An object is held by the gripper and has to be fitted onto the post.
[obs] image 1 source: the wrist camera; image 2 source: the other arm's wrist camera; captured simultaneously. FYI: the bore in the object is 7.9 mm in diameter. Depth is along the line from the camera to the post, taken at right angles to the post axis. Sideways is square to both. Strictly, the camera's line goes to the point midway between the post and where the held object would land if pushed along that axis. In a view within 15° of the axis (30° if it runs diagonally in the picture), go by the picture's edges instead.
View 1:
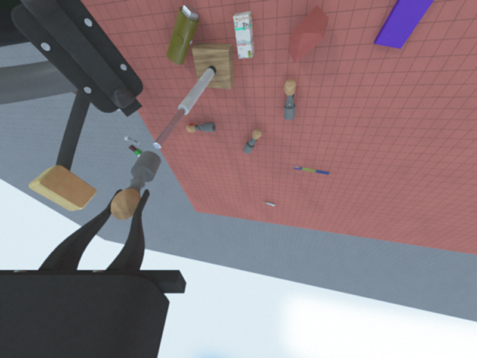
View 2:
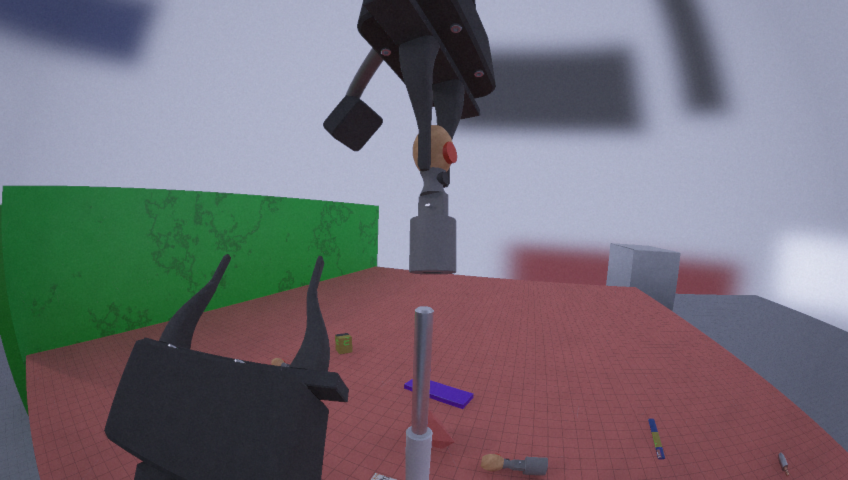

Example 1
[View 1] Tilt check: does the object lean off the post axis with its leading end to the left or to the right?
Left

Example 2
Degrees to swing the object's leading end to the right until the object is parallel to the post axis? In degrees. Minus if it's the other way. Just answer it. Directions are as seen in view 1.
4

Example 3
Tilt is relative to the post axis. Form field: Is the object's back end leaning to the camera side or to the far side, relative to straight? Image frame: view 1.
The back end leans 15° to the camera side.

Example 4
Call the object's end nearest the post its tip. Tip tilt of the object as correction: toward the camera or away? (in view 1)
As correction, the tip should be tilted 15° toward the camera.

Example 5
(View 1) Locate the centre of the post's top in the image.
(156, 146)

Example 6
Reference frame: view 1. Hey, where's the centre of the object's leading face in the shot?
(150, 159)

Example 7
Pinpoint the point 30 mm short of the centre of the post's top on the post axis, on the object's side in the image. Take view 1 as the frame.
(139, 170)

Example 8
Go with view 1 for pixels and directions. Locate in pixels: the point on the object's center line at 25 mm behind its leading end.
(140, 178)

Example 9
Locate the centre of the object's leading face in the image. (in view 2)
(432, 272)

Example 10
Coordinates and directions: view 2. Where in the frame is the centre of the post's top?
(424, 308)

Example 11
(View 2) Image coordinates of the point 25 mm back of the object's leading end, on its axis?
(433, 209)

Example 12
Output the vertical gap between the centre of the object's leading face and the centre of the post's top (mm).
14.1

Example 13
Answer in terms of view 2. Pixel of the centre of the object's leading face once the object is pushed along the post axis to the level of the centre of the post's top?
(431, 308)

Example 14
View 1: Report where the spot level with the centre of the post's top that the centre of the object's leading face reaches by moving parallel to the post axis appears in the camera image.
(158, 148)

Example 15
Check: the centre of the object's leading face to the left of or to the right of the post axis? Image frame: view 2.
Right

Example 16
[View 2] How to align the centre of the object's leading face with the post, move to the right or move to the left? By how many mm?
2.6 mm left

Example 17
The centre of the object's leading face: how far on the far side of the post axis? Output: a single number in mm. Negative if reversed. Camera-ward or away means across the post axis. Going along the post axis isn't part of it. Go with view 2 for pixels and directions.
-0.1

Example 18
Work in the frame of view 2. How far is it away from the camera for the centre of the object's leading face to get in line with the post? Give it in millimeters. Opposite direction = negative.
0.1
